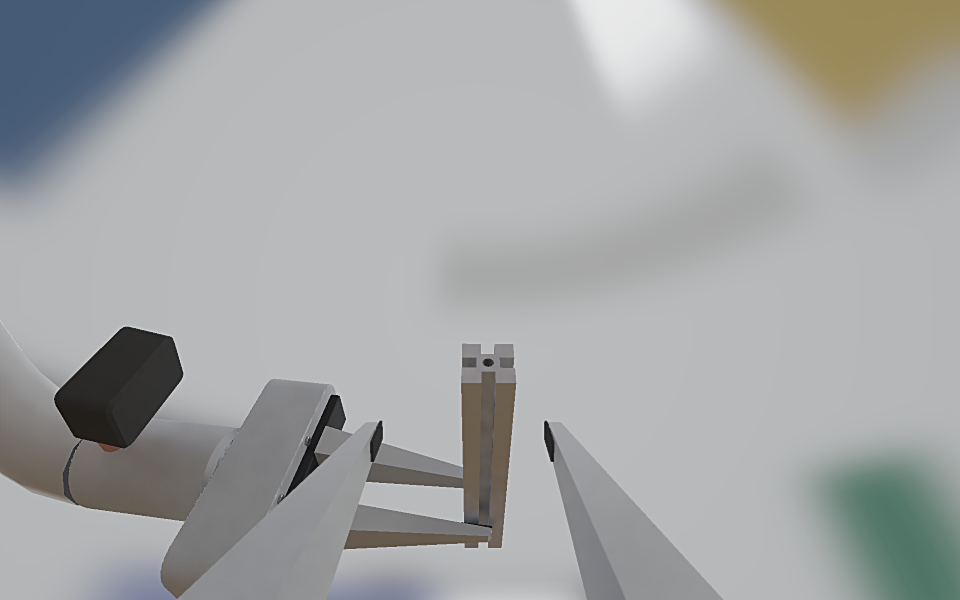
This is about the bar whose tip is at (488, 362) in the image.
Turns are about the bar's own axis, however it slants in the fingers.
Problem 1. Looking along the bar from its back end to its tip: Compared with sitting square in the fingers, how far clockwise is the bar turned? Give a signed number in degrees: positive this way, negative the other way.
7
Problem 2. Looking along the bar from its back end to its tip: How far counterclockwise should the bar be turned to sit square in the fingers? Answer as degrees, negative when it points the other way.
7
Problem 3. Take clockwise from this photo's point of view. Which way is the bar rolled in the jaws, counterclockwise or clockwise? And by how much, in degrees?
Counterclockwise, 7 deg
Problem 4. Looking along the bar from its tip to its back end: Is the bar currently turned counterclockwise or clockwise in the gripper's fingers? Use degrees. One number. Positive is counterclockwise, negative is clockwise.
7
